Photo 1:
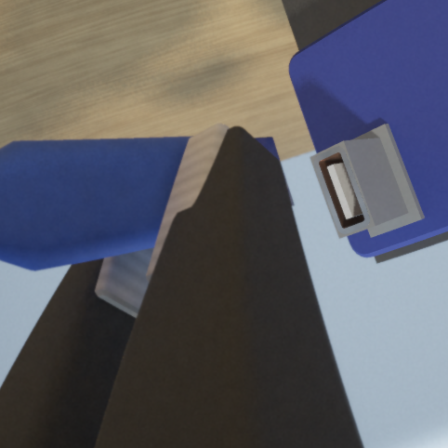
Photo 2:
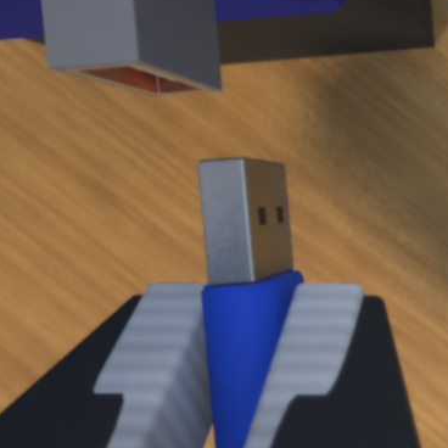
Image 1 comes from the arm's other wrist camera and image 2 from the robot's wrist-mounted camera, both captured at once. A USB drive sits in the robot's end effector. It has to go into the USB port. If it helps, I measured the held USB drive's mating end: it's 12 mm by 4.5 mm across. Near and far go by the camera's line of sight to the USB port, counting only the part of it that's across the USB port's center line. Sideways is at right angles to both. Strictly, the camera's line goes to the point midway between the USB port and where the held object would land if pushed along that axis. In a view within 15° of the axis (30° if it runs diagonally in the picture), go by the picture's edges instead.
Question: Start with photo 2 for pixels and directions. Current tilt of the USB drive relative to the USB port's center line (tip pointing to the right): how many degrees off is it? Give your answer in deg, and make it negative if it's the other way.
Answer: 0.0
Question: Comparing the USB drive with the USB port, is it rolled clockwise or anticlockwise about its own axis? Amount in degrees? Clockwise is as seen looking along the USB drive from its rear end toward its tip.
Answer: 1.6 degrees clockwise
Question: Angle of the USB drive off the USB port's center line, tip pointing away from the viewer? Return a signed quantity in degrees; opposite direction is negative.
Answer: 0.0
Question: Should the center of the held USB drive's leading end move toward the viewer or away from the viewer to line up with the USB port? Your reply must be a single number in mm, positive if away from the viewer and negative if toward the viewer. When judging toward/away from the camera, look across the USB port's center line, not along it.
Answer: -2.6
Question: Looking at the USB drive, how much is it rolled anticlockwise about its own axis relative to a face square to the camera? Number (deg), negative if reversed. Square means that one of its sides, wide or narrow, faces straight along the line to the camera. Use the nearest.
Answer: 21.0
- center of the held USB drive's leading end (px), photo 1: [274, 174]
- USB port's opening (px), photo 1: [341, 190]
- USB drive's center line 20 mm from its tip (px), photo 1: [181, 187]
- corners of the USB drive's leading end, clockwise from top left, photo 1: [254, 145], [273, 135], [295, 205], [276, 213]
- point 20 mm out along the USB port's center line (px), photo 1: [263, 208]
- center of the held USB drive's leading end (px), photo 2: [244, 161]
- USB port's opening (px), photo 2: [145, 80]
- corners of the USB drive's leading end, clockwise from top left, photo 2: [195, 160], [243, 156], [285, 163], [245, 166]
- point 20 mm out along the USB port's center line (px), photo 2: [165, 292]
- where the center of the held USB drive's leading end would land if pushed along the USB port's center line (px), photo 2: [238, 85]
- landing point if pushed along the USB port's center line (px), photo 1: [302, 170]
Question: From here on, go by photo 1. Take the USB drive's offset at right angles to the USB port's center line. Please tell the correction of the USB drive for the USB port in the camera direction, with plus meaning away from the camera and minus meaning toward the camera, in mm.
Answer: -7.2 mm
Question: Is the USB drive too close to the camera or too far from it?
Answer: Too far
